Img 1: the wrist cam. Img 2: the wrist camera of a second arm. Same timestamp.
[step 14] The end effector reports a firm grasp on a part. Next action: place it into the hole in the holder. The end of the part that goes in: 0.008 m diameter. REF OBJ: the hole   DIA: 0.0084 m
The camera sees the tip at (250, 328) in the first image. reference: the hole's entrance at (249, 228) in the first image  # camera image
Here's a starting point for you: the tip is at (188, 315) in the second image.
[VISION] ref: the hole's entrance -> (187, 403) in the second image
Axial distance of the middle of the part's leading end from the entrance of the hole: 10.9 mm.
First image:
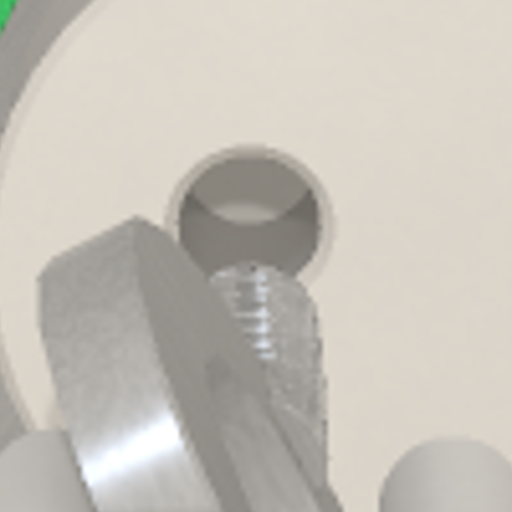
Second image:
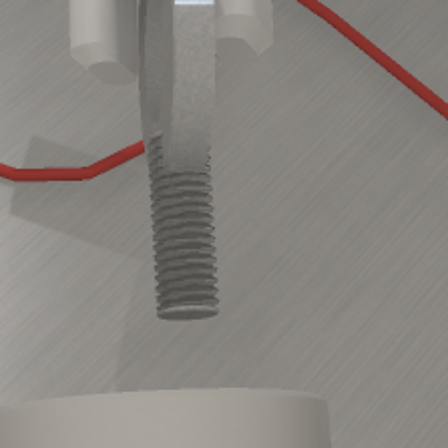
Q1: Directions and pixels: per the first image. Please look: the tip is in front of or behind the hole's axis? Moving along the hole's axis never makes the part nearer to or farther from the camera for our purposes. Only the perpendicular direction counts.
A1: behind
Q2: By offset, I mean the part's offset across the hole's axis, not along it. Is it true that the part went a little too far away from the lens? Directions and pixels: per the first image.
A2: Yes
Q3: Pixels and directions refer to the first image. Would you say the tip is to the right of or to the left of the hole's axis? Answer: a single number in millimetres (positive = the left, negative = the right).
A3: 0
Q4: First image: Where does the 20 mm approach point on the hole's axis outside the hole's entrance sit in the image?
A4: (250, 333)
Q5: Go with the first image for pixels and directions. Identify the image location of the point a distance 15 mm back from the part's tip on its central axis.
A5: (250, 418)
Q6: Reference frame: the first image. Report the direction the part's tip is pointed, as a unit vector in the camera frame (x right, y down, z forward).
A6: [0.01, -0.25, 0.97]
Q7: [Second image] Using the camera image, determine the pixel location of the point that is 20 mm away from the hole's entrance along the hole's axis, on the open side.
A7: (176, 238)
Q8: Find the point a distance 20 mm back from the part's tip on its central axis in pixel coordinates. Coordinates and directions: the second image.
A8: (179, 156)
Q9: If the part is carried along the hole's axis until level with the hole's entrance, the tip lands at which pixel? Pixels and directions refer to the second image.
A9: (193, 404)
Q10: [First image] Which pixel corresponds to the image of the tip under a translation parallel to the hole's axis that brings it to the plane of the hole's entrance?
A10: (250, 271)
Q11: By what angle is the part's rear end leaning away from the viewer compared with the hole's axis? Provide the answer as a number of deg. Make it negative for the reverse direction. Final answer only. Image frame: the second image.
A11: 0
